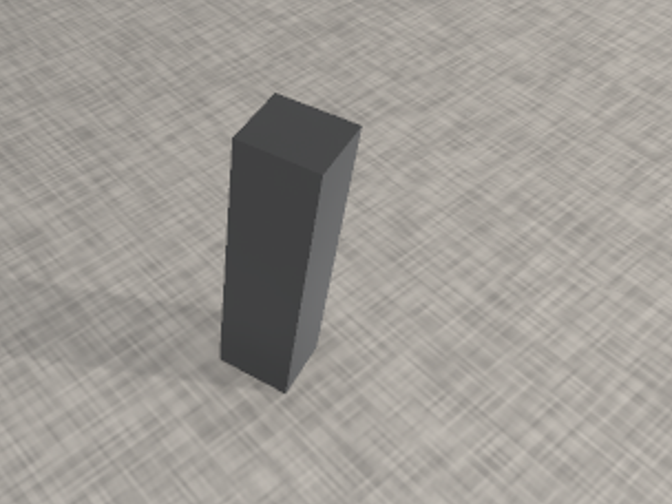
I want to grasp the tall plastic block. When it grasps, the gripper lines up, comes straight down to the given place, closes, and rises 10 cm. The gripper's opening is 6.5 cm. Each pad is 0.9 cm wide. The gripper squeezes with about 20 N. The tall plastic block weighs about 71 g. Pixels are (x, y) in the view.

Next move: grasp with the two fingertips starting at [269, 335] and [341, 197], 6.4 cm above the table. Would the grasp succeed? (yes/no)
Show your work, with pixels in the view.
Way in: clear.
The fingers overlap it by 4.6 cm from their tips.
Width at the pads: 2.7 cm
Once gripped, the pads press on it head-on.
Weight: about 71 g
Center of mass: [280, 258], 1.2 cm horizontally from the middle of where it's gripped
The pads can hold that.
Answer: yes
